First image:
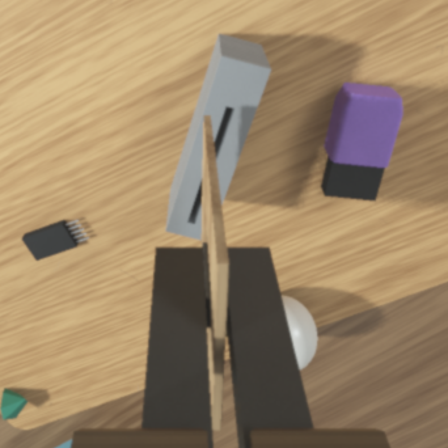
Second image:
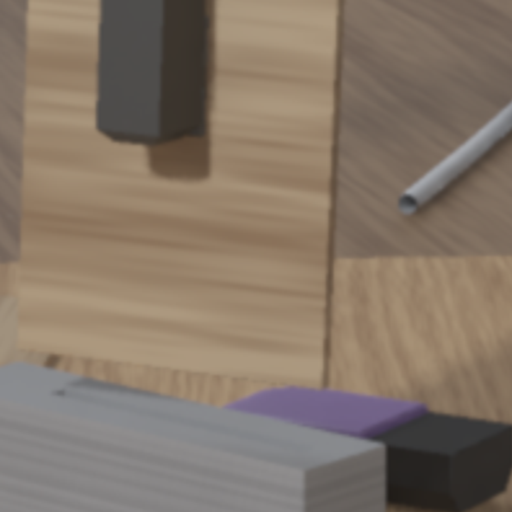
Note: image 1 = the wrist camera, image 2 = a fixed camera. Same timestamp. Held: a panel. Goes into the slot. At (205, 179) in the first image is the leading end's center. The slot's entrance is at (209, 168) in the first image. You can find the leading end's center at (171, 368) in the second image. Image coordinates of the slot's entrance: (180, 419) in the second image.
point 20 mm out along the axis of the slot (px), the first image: (210, 203)
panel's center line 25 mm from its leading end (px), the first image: (209, 231)
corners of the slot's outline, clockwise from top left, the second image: (48, 393), (64, 389), (317, 447), (302, 452)
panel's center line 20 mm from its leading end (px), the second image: (176, 232)
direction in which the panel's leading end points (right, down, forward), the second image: [-0.06, 0.99, 0.11]
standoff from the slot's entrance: 8.0 mm
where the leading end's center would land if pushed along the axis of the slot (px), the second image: (171, 421)
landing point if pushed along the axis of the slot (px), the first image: (205, 166)

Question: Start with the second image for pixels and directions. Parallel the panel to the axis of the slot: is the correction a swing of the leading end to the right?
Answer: yes

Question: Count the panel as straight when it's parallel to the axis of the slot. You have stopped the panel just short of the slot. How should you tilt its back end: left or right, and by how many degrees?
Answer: Left, 1.8°

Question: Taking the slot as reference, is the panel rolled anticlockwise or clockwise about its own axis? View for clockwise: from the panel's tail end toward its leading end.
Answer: anticlockwise

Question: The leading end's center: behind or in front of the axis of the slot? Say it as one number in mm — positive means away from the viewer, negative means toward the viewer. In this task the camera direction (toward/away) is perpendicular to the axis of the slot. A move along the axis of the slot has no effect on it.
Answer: -1.1

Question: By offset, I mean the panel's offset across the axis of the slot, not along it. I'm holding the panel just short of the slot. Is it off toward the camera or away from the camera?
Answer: It's off toward the camera.

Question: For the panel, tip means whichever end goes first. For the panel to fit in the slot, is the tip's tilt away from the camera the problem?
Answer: No

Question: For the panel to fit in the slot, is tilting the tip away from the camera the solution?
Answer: Yes

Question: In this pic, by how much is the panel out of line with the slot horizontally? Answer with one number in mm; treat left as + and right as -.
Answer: +1.3 mm

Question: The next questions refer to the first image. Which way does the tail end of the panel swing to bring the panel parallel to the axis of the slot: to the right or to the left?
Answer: left
